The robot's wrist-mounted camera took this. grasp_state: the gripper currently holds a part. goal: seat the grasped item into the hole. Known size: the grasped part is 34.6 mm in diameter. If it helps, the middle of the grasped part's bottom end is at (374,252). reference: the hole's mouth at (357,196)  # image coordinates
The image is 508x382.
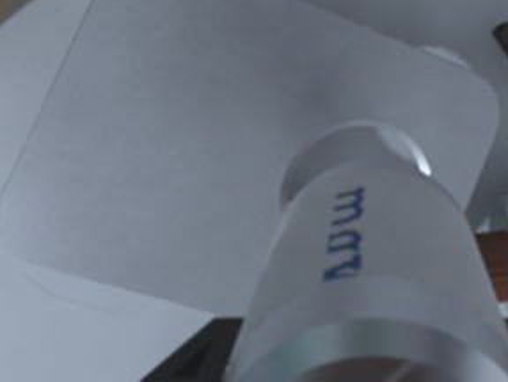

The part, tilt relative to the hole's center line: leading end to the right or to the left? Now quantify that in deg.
11° right
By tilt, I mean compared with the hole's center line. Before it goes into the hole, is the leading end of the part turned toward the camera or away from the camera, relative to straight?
away
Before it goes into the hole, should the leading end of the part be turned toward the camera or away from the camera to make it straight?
toward
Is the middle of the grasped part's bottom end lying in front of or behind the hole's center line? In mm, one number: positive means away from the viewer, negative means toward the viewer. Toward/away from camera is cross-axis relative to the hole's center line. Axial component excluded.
-12.8
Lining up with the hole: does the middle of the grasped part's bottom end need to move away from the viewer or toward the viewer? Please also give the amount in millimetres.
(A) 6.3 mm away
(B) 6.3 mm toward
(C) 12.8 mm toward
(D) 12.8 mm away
D
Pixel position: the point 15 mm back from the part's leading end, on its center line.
(374,313)
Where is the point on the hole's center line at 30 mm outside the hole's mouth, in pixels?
(382,266)
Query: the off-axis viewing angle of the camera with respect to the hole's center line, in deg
28
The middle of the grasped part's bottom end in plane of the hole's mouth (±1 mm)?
no
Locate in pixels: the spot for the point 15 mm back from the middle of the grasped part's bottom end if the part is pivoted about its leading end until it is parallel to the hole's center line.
(394,313)
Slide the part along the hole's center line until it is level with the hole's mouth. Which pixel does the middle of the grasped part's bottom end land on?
(340,153)
